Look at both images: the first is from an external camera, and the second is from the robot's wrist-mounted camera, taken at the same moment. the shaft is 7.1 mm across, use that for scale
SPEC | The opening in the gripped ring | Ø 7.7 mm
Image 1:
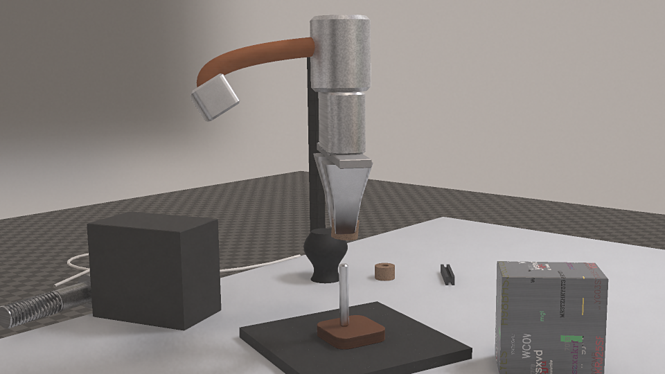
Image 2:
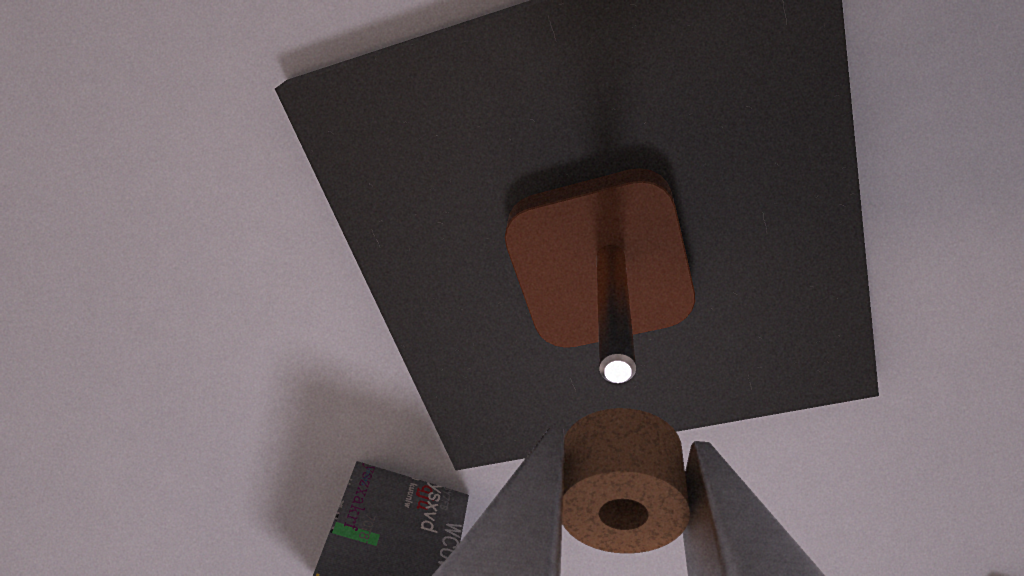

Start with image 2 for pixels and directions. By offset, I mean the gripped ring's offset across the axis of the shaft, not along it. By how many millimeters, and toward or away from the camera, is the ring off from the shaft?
1 mm away from the camera.
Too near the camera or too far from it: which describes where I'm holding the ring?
Too far from it.
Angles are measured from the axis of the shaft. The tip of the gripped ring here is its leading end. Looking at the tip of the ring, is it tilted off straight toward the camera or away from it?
Toward
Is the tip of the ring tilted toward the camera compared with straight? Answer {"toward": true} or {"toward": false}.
{"toward": true}
